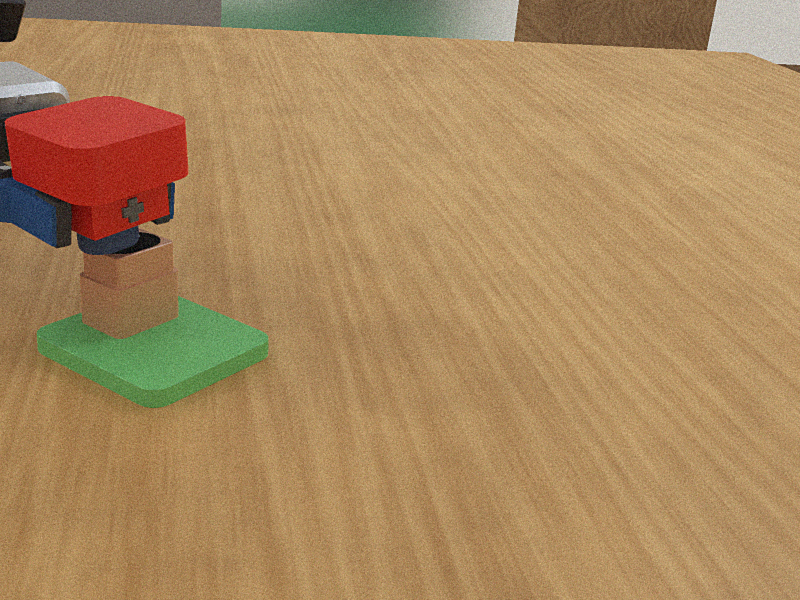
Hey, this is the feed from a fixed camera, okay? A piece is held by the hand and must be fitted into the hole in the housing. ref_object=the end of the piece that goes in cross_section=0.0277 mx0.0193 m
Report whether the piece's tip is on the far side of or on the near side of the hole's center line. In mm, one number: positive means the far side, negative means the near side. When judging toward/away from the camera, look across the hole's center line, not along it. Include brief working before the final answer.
Tip at (109, 243), hole at (128, 242)
Gap along the axis ≈ 2.8 mm
Pushed straight in, it lands at (109, 249)
Its miss has a component of 6.4 px to the near side
Scale that way ≈ 0.81 px/mm
Offset = 6.4 / 0.81 = 7.9 mm
Final answer: -7.9
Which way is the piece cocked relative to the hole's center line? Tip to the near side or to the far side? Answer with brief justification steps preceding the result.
If it were straight, the piece would be seen about 69° from end-on
It's seen about 66° from end-on
Its upper end leans 69 - 66 = 3° to the near side, so its tip points to the far side
Final answer: Far side
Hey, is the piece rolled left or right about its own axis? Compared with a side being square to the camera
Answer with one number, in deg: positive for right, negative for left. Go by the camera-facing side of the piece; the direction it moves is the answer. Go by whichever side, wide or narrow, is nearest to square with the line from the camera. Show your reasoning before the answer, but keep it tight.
Across its tip, its midline runs from (84, 252) to (133, 235)
Square to the camera, that would run from (78, 246) to (139, 241)
So it's rolled about 35° right
Final answer: 35
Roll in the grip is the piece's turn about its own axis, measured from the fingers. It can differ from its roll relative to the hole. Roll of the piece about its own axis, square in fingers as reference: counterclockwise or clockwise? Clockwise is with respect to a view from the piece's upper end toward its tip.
Counterclockwise
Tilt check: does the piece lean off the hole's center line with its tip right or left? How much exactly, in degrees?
3° right
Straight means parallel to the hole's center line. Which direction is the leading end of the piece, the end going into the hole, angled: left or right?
right
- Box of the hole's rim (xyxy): [95, 232, 160, 254]
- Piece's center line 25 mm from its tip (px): (103, 190)
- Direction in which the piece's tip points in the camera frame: [-0.03, 0.89, 0.46]
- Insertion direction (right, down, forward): [-0.08, 0.91, 0.40]
